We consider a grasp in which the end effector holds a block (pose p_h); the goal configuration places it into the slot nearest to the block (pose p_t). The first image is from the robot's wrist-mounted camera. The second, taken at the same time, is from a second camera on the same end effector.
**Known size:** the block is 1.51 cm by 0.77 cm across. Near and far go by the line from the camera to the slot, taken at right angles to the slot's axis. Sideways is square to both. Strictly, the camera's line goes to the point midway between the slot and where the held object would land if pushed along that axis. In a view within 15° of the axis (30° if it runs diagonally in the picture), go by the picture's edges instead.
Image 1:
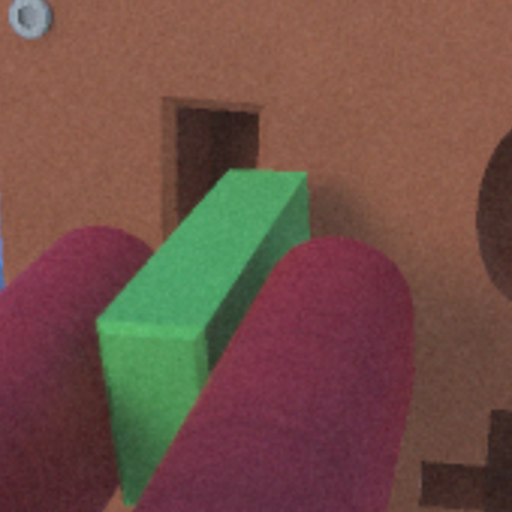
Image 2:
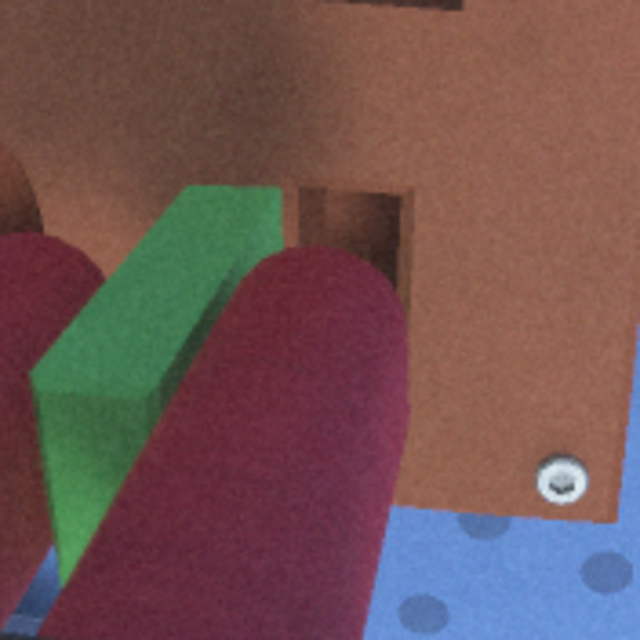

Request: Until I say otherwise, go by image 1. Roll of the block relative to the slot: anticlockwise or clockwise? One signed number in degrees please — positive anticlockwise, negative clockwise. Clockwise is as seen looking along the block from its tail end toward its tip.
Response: 3

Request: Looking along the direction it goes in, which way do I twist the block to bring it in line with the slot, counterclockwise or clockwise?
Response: Twist it 3° clockwise.

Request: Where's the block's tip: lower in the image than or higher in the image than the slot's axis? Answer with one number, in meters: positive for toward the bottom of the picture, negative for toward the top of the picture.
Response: 0.0034

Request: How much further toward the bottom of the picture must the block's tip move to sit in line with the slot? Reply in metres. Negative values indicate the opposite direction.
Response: -0.0034
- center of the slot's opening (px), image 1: (213, 188)
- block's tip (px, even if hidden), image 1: (273, 241)
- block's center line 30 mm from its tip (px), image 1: (187, 379)
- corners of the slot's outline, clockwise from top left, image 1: (172, 109), (256, 116), (254, 265), (174, 256)
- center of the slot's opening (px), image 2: (344, 284)
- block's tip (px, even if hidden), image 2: (240, 271)
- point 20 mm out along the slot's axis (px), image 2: (300, 384)
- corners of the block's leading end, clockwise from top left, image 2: (197, 190), (274, 193), (281, 349), (207, 345)
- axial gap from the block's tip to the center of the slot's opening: 0.0063 m
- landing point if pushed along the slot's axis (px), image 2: (257, 245)
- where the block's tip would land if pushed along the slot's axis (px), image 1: (285, 220)
